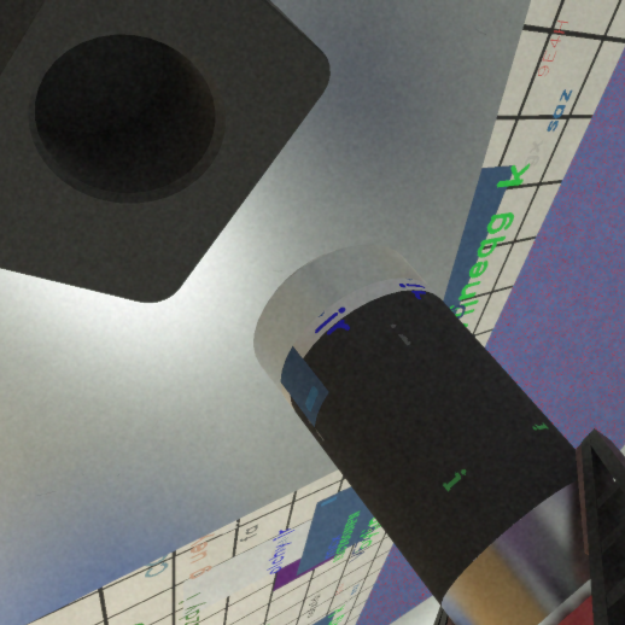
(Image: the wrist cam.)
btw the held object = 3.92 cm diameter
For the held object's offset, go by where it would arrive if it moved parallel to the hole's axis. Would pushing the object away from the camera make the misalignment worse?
No
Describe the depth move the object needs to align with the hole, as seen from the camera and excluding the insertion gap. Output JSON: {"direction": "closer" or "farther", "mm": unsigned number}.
{"direction": "farther", "mm": 5}
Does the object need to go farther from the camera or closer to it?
Farther from the camera, by 5 mm.
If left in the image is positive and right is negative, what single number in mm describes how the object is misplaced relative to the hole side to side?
-7 mm
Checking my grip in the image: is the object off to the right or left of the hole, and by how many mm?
Right, 7 mm
